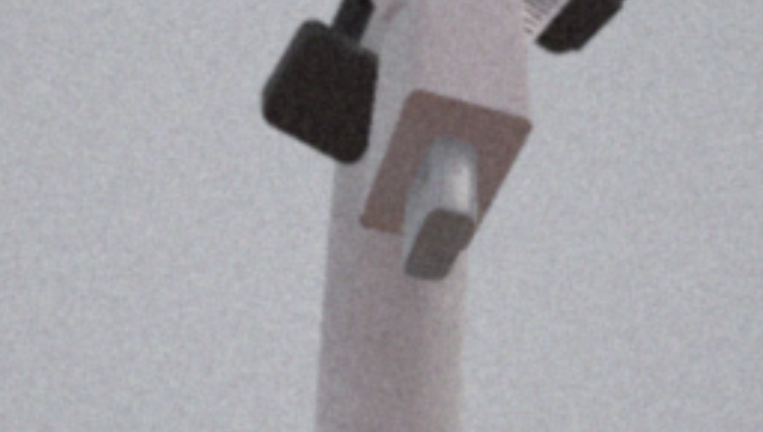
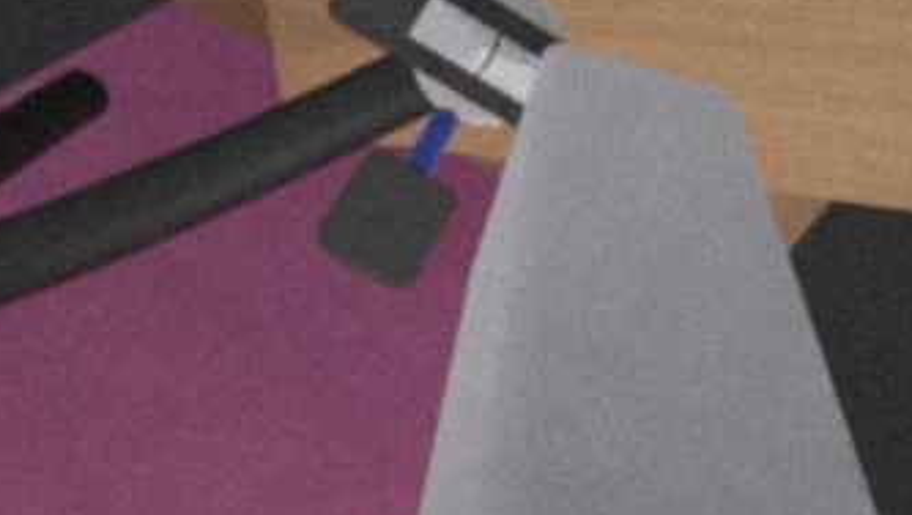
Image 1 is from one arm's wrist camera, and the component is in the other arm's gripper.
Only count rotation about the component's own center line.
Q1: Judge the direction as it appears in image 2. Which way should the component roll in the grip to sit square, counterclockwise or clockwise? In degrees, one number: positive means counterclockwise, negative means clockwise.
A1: 18
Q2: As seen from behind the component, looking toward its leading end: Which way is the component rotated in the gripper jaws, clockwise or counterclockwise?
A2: clockwise
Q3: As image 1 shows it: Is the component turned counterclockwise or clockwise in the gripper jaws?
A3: counterclockwise
